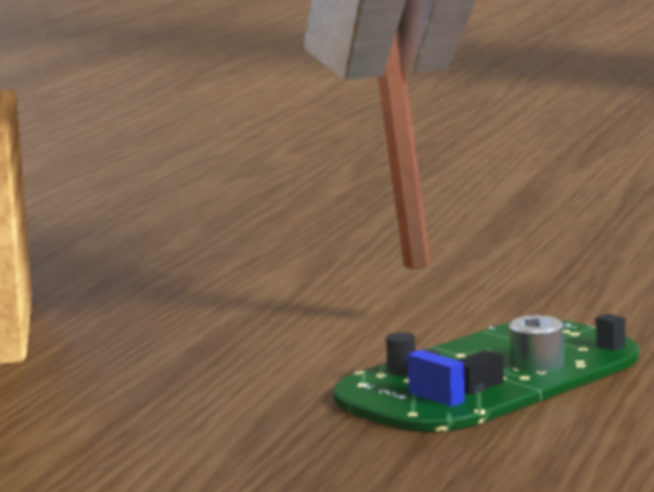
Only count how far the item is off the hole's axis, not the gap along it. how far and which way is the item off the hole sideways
21.1 mm left
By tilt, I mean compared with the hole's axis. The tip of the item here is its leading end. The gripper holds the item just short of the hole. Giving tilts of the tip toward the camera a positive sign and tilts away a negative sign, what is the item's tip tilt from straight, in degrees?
-5°
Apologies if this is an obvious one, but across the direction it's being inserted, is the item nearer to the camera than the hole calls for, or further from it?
further
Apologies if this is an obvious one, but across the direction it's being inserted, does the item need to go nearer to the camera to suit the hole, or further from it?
nearer
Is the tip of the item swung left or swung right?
It's swung right.
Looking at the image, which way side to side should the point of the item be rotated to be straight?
Left
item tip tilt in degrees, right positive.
5
